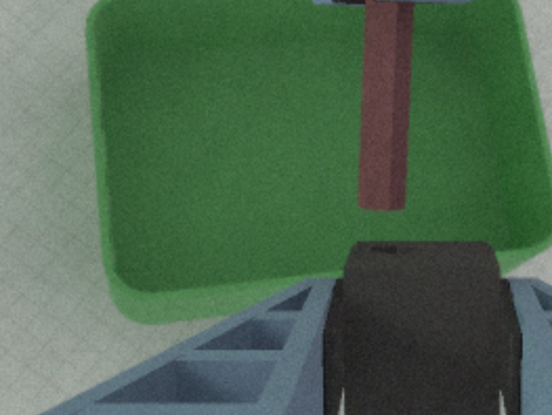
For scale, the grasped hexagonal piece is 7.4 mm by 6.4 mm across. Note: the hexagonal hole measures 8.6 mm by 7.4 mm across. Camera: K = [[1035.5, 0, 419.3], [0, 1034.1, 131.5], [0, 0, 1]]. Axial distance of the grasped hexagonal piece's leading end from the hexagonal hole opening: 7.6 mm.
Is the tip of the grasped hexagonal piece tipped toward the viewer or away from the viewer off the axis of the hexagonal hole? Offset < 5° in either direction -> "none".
none

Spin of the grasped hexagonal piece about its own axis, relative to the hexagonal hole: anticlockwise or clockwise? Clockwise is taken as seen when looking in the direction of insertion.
anticlockwise

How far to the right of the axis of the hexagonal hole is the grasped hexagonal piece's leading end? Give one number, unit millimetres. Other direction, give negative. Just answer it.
-2

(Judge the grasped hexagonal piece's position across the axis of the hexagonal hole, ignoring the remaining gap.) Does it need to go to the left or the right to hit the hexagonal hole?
right

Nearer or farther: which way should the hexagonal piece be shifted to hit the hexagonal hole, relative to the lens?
Farther

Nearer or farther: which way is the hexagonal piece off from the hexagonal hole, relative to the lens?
Nearer

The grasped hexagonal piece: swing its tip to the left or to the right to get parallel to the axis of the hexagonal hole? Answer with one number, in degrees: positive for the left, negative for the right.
-3

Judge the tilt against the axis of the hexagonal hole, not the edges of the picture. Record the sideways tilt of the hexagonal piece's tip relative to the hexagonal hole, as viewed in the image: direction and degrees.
Left, 3°
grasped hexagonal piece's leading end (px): [381, 207]
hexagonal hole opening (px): [396, 248]
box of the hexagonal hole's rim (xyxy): [372, 244, 419, 253]
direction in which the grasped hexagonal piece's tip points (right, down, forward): [-0.04, 1.00, 0.08]
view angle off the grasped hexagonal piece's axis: 81°
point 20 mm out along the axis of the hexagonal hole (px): [396, 122]
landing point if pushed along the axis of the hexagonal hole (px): [381, 257]
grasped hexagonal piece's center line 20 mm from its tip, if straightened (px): [380, 74]
